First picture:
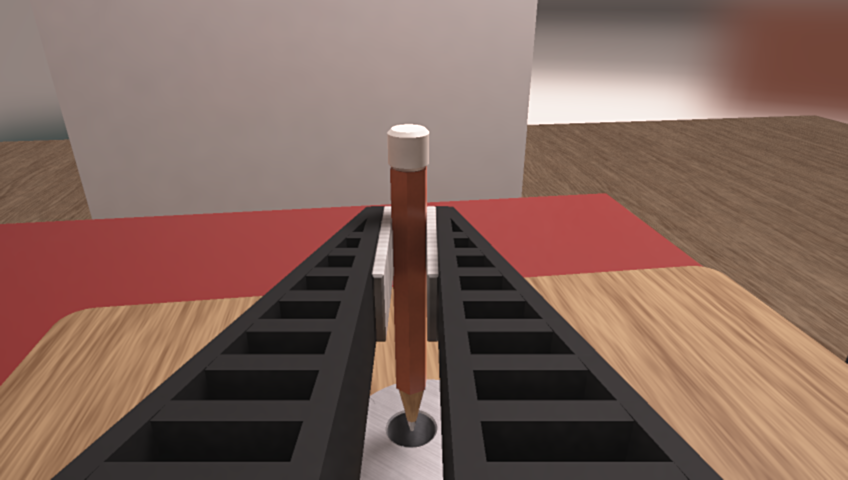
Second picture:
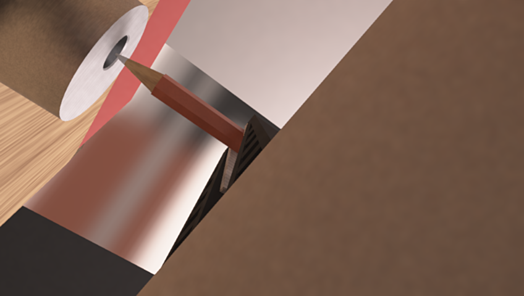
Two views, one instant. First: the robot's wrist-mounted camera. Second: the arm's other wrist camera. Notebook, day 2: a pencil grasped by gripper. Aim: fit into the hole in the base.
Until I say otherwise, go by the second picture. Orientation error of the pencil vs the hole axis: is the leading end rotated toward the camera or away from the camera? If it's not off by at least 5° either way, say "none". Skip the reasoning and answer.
none

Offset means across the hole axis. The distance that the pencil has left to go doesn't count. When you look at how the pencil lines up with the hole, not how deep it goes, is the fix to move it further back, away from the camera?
Yes

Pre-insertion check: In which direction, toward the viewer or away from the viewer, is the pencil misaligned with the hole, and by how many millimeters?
Toward the viewer, 0.9 mm
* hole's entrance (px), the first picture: (411, 427)
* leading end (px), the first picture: (412, 429)
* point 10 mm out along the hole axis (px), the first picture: (411, 402)
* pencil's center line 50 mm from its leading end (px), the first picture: (410, 289)
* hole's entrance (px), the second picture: (116, 52)
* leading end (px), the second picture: (115, 54)
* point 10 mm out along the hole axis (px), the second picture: (140, 69)
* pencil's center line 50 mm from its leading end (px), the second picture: (226, 131)
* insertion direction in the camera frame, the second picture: [-0.79, -0.56, -0.26]
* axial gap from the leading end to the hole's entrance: 0.02 cm
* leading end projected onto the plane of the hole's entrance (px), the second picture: (115, 53)
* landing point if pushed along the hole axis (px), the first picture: (412, 430)

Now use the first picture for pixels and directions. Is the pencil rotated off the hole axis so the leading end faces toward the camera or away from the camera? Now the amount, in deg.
0°

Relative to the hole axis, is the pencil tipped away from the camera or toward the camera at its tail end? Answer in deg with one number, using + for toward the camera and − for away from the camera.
0
